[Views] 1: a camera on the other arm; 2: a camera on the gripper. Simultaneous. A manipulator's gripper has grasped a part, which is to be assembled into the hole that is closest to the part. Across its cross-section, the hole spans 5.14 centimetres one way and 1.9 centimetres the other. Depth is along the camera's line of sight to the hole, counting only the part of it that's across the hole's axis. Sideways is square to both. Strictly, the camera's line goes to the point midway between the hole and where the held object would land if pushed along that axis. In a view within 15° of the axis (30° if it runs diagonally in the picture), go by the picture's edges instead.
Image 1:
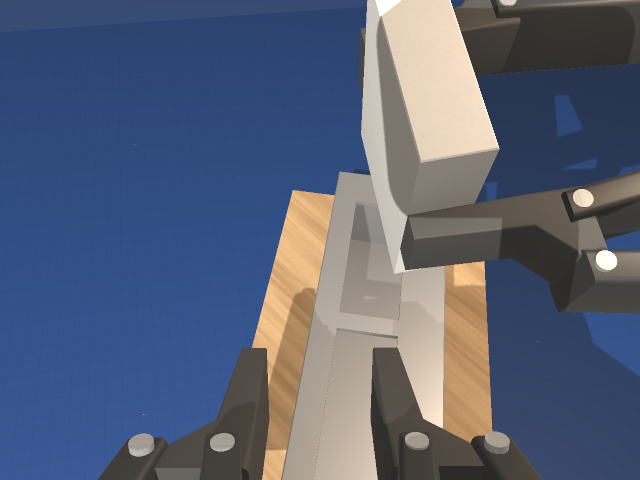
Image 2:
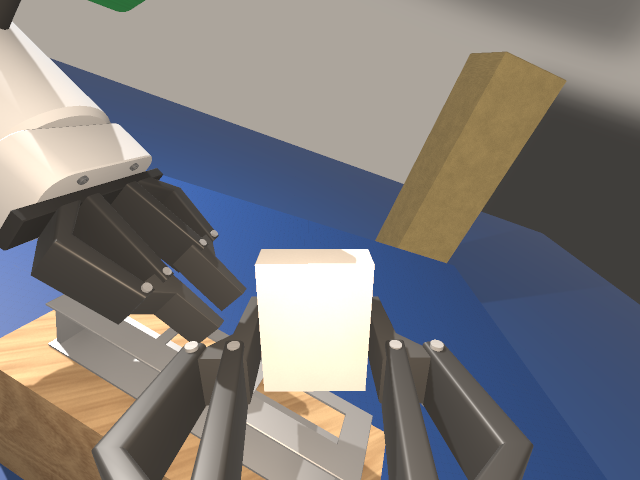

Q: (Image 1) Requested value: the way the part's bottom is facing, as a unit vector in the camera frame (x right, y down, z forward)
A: [0.02, 0.37, 0.93]
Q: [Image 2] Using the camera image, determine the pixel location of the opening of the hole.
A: [300, 404]
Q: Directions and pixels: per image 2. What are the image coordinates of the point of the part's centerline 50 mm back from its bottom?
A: [314, 291]
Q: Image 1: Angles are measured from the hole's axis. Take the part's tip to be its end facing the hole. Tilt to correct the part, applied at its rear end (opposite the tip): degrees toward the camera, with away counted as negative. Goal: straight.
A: -21°
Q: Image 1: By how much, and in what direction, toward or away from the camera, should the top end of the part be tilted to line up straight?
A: 21° away from the camera
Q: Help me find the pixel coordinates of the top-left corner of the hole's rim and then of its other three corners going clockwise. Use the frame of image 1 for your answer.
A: [356, 200], [407, 207], [399, 320], [339, 312]
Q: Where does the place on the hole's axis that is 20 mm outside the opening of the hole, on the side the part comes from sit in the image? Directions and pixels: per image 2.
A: [312, 382]
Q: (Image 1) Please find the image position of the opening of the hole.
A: [375, 255]
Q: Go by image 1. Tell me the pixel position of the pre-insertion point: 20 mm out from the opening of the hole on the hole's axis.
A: [382, 214]
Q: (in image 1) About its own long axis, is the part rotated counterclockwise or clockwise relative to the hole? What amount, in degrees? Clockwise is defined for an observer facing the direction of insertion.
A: counterclockwise, 18°
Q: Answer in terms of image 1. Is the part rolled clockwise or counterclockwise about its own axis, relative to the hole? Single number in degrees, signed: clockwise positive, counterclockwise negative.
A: -18
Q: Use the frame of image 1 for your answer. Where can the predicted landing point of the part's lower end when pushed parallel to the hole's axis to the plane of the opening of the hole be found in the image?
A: [390, 257]
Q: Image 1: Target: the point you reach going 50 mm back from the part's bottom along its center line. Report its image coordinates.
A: [420, 103]
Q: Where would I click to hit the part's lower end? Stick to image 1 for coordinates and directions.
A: [401, 196]
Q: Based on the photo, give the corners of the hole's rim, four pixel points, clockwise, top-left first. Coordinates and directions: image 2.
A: [268, 369], [346, 413], [337, 444], [252, 394]
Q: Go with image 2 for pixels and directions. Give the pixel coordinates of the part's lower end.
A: [314, 379]
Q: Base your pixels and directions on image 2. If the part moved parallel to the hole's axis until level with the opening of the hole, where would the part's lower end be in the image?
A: [297, 412]
